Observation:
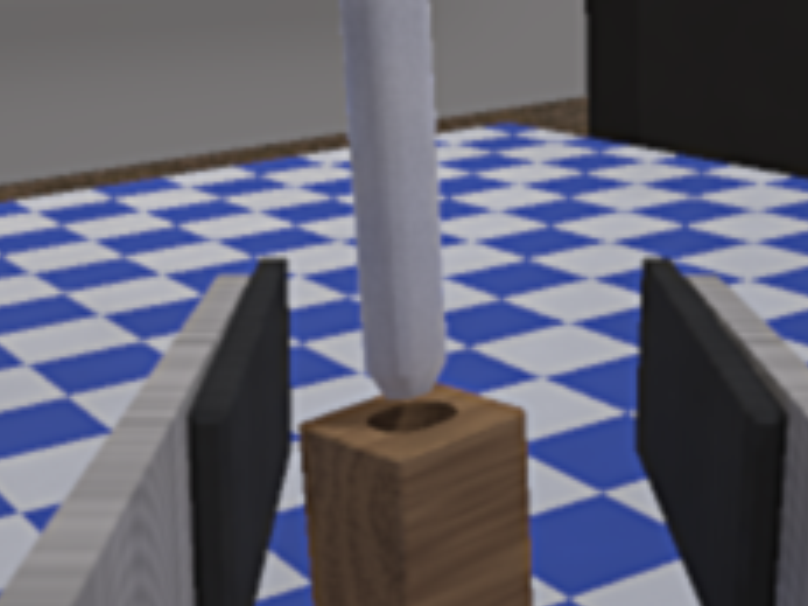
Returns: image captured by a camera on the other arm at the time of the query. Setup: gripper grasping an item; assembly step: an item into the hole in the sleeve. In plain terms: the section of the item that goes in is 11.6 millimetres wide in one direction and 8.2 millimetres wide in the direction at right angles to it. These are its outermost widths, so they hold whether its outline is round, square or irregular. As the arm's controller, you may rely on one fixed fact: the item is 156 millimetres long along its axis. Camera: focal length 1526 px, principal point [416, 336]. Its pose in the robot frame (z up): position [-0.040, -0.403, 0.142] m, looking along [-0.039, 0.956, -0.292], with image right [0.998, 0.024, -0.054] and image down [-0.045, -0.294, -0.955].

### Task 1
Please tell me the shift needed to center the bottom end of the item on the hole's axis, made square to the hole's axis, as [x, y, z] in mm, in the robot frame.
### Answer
[0.4, -0.3, 0.0]
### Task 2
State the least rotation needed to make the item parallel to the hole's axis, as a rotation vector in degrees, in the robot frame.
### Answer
[-1, 0, 0]
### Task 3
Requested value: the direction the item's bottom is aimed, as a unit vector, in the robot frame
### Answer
[0.00, 0.01, -1.00]
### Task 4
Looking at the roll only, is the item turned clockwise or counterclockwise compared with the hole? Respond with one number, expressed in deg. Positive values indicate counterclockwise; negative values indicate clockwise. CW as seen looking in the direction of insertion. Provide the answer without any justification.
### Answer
0
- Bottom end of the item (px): [407, 391]
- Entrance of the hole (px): [412, 416]
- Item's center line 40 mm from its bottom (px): [389, 84]
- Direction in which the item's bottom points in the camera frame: [0.05, 0.95, 0.30]
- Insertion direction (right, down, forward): [0.05, 0.95, 0.29]
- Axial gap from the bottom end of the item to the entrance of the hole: 3 mm
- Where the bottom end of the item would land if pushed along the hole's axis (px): [408, 415]
